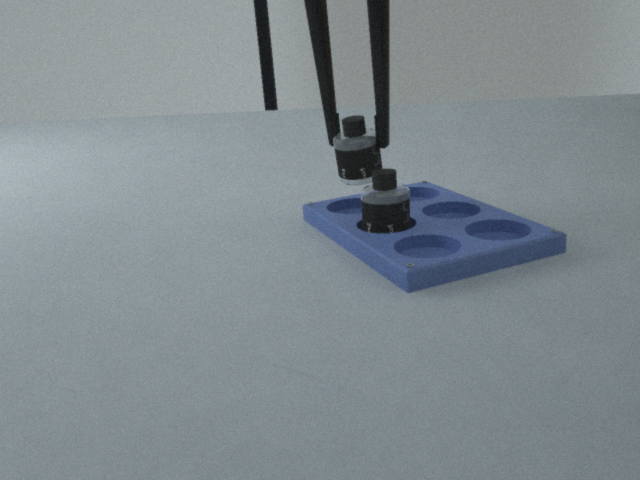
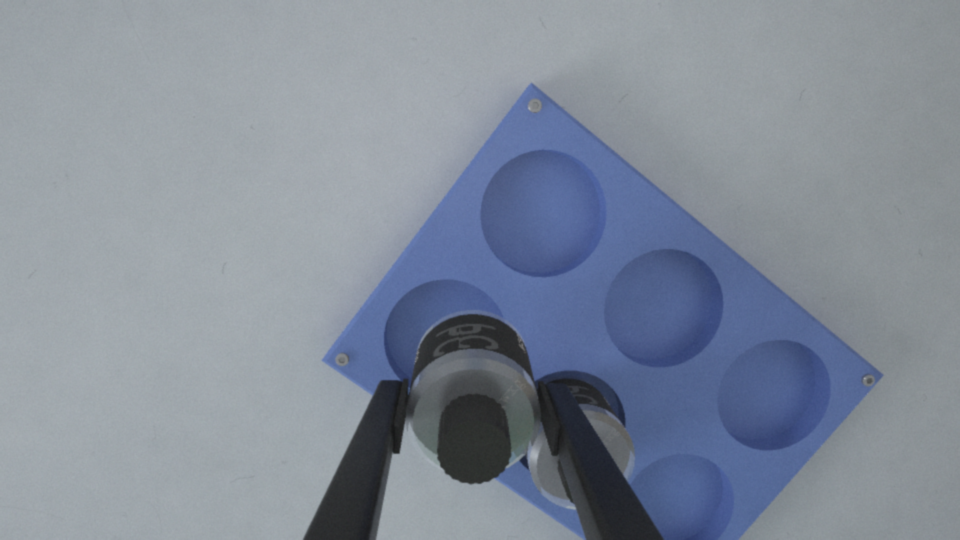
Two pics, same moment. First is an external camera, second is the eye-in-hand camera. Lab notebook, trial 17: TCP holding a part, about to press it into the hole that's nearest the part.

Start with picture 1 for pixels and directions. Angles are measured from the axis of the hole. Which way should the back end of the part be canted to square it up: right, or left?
It should be canted right.
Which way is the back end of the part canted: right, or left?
It's canted left.
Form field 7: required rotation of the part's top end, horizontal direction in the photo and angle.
Right, 5°
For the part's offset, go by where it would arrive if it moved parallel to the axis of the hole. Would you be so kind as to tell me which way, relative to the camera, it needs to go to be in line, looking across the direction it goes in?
Away from the camera
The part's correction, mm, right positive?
-7.7 mm
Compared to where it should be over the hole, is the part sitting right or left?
right
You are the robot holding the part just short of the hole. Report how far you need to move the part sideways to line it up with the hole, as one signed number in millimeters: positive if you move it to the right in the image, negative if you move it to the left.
-7.7 mm
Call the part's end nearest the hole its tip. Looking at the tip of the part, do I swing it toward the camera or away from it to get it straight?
Toward
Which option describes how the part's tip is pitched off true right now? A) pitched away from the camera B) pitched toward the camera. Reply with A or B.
A
